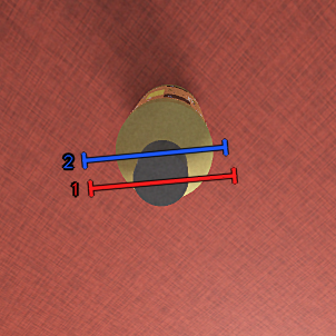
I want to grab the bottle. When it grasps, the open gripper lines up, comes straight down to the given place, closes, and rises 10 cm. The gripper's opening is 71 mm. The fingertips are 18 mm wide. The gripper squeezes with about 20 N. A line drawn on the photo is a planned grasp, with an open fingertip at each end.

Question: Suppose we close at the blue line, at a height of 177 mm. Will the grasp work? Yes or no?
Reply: Yes
